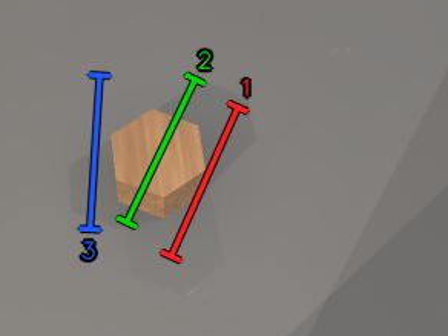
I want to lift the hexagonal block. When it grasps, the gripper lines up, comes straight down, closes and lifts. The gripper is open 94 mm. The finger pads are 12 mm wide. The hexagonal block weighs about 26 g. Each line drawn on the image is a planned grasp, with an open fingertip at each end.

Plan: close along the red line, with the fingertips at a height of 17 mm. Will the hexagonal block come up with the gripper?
No
